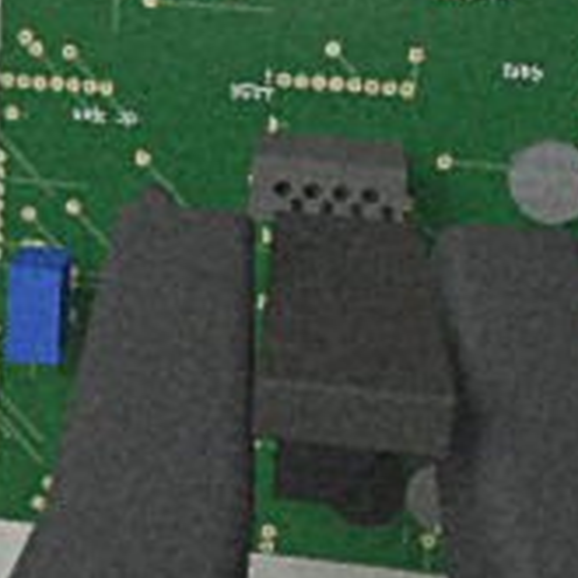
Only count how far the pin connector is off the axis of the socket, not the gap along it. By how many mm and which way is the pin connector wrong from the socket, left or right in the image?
1.3 mm right

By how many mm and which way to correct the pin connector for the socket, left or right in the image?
1.3 mm left

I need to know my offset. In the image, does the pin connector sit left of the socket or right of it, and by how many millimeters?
Right of it, 1.3 mm
